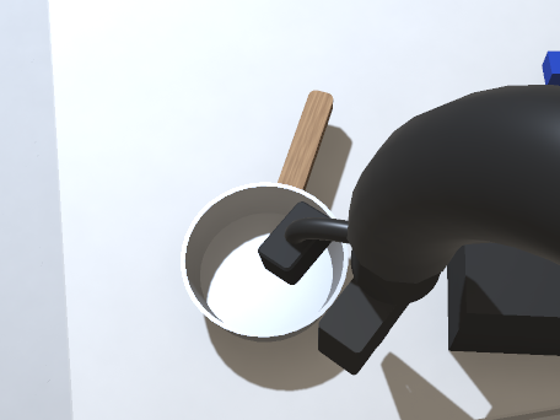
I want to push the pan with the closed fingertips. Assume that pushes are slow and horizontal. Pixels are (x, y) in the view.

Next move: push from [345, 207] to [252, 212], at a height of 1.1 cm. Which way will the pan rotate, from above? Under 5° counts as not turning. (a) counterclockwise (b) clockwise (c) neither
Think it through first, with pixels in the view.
In the view, it goes mostly left.
The center of mass is at [268, 260].
The push's line passes above the center of mass.
Pushing left, above the center of mass, turns it counterclockwise.
Answer: a
